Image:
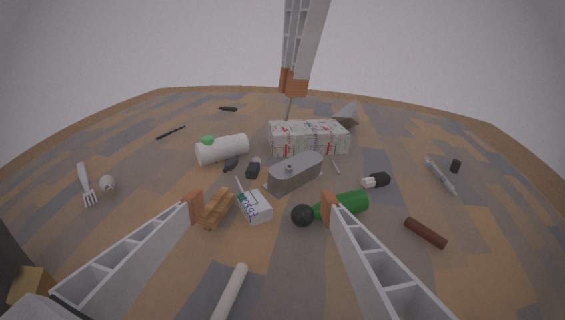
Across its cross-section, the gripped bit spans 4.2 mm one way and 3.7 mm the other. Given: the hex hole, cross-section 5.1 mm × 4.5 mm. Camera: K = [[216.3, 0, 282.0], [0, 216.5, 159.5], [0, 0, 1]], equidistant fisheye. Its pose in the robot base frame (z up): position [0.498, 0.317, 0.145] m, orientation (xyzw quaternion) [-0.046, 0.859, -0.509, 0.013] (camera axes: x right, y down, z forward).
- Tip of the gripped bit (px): [285, 120]
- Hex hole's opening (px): [289, 166]
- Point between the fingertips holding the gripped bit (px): [291, 94]
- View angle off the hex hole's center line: 55°
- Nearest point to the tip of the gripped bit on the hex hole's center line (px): [296, 122]
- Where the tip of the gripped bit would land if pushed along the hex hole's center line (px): [279, 164]
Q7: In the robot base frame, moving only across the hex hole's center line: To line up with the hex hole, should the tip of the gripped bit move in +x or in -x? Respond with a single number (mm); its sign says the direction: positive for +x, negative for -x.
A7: -10.4
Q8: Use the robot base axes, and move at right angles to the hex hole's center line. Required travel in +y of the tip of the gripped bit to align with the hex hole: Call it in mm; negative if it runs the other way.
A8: 1.0
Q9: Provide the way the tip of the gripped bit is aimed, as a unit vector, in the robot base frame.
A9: [0.17, -0.16, -0.97]
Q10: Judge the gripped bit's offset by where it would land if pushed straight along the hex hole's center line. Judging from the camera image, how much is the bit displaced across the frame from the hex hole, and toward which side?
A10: 10.5 mm toward the left
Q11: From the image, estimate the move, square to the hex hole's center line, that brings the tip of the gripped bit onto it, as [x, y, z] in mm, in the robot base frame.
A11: [-10.4, 1.0, -1.1]
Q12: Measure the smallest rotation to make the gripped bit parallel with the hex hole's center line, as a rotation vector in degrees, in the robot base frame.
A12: [4, 4, 0]
